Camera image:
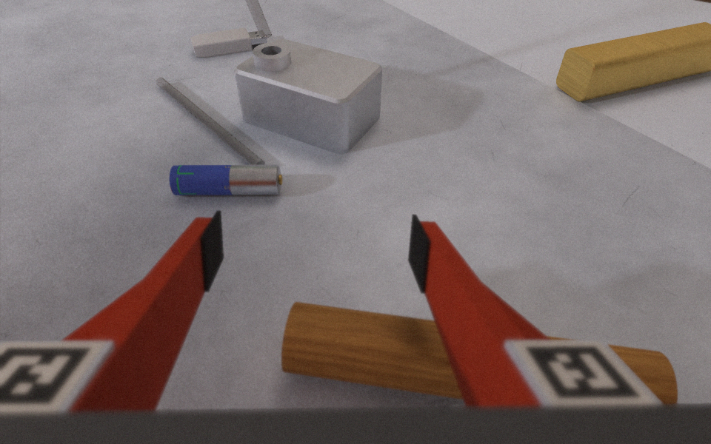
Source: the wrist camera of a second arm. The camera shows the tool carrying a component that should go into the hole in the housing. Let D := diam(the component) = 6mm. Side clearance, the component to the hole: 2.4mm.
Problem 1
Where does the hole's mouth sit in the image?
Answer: [271, 50]

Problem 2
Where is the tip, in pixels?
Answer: [266, 36]

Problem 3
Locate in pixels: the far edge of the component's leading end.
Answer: [266, 34]

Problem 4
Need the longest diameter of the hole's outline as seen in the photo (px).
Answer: 20

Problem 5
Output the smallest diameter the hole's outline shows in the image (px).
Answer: 9

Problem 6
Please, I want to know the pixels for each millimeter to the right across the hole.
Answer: 1.9

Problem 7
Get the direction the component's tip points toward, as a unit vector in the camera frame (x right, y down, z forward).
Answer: [0.29, 0.74, 0.60]

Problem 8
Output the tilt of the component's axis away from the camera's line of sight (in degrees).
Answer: 76

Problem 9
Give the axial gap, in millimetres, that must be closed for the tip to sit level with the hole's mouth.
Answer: 6.4 mm

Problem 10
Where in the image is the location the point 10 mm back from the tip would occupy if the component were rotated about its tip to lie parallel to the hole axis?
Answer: [264, 17]

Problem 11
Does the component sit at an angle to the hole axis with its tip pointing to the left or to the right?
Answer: Right

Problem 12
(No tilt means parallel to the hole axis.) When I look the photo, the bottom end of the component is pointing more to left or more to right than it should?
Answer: right

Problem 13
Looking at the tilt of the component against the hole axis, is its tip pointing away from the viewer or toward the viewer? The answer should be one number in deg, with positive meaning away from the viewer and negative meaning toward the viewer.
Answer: -9

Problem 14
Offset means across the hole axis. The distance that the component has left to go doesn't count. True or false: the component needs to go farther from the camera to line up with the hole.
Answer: False

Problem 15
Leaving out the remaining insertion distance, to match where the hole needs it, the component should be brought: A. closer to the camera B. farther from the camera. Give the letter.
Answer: A

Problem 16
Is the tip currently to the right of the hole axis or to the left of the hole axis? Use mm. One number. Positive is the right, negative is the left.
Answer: -1.6
